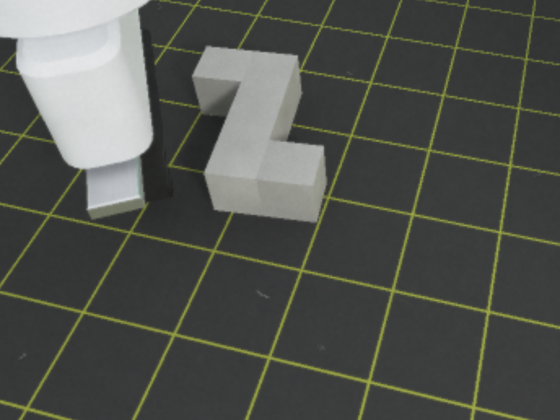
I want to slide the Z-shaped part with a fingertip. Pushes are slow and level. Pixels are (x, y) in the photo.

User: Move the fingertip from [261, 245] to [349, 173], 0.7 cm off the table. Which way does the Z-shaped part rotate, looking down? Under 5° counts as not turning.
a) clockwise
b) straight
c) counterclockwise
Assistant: c
